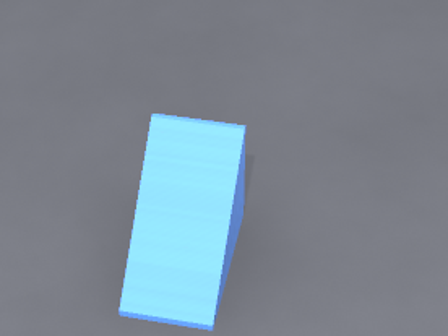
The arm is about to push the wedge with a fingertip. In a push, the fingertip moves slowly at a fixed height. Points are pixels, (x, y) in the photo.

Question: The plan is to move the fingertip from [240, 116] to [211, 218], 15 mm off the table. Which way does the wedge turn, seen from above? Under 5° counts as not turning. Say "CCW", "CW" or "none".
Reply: CW
